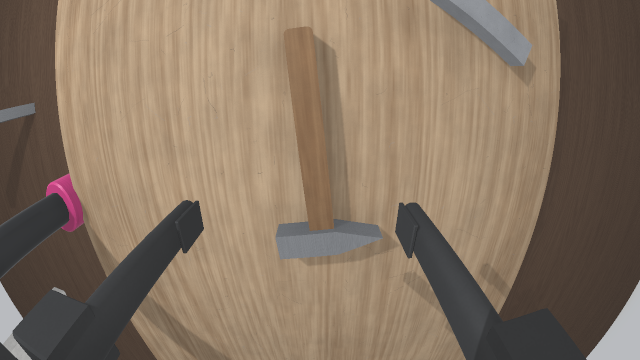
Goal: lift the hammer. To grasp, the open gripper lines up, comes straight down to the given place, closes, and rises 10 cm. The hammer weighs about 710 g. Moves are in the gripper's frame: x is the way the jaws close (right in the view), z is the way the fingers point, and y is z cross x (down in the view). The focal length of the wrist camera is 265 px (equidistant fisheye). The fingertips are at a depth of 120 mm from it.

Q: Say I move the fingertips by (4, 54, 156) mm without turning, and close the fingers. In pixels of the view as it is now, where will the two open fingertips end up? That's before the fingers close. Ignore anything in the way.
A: (269, 194) and (356, 195)

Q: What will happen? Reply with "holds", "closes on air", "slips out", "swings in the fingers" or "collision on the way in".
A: swings in the fingers

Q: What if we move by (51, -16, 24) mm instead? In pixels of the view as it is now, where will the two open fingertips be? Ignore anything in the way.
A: (307, 169) and (469, 171)

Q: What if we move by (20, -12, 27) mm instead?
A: (251, 174) and (420, 175)

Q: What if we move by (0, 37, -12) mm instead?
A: (207, 288) and (391, 293)

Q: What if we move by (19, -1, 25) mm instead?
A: (250, 193) and (417, 194)

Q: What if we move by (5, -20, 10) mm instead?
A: (211, 170) and (404, 171)

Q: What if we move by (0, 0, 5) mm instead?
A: (205, 210) and (394, 212)

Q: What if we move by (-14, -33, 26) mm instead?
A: (190, 137) and (362, 135)

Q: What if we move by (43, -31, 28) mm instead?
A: (291, 138) and (458, 143)
